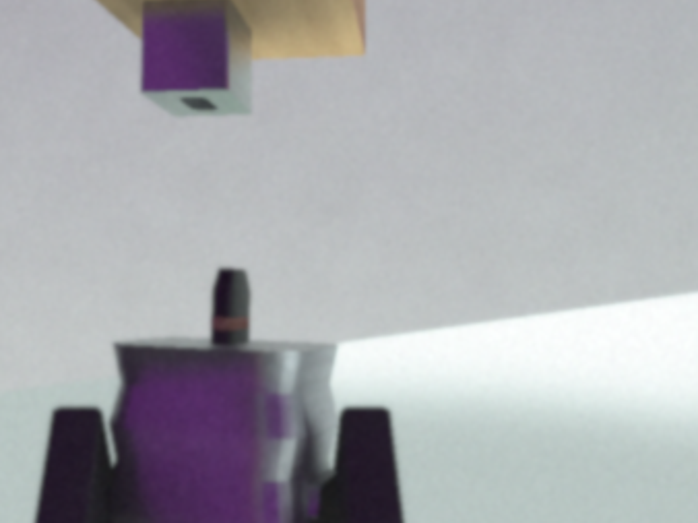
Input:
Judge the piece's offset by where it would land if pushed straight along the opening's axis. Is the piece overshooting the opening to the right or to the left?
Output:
right
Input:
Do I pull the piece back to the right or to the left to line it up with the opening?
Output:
left
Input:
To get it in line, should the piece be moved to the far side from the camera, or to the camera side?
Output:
To the far side from the camera, 17 mm.
